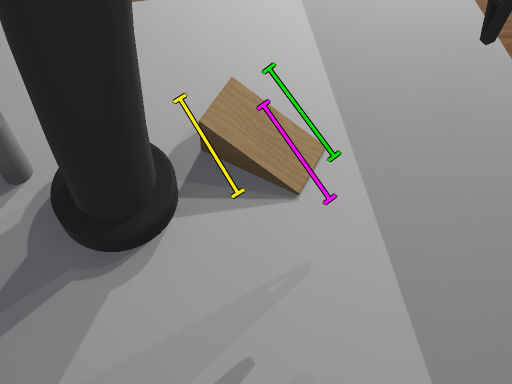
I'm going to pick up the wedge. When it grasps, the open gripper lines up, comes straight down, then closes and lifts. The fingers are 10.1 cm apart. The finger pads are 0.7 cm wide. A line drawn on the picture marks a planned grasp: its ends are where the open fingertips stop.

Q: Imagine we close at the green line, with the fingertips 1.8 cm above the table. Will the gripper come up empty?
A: Yes.
